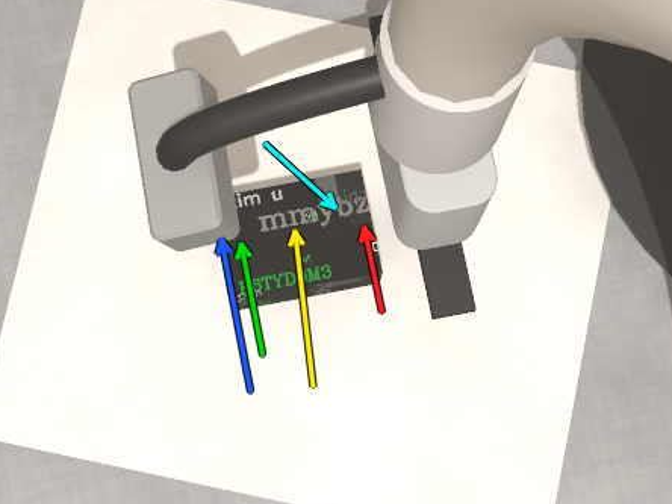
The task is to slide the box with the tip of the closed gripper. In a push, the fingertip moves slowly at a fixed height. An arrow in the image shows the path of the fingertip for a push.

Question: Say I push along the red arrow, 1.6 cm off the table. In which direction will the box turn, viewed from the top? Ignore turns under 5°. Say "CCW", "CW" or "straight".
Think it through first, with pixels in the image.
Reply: The push goes from [381, 311] to [364, 228].
In the image, it goes mostly up.
The center of mass is at [296, 241].
The push's line passes right of the center of mass.
Pushing up, right of the center of mass, turns it counterclockwise.
Answer: CCW
